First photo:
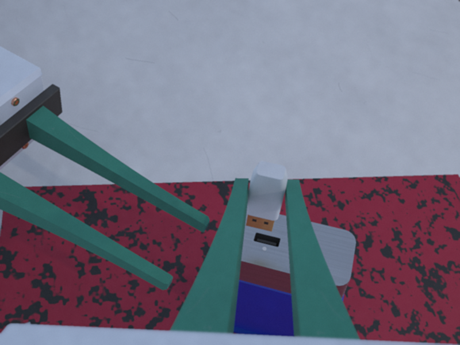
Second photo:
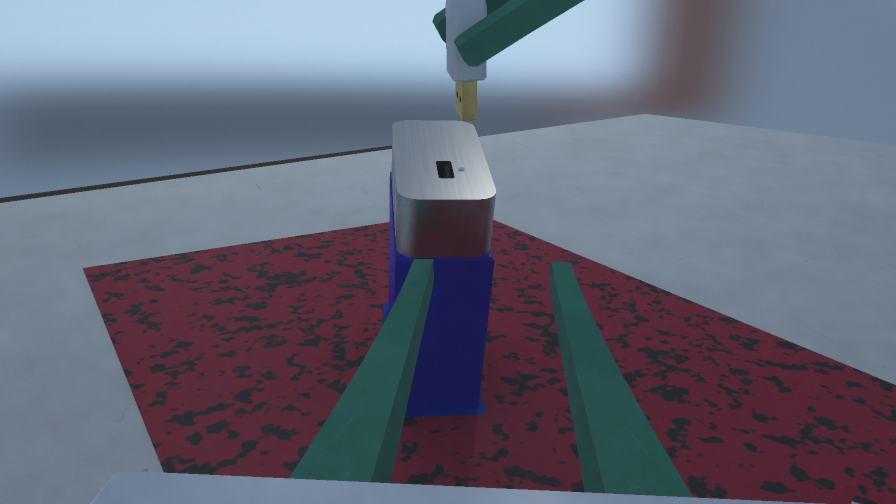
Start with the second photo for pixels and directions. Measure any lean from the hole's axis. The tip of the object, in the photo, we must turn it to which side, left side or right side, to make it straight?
left

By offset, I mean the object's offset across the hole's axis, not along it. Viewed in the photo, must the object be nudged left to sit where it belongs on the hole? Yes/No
Yes

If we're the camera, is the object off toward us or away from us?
toward us

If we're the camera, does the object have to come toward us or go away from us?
away from us

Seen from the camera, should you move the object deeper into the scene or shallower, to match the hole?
Deeper

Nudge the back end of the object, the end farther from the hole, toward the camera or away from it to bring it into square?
Toward the camera

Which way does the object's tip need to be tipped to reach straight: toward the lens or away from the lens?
Away from the lens, by 3.9°.
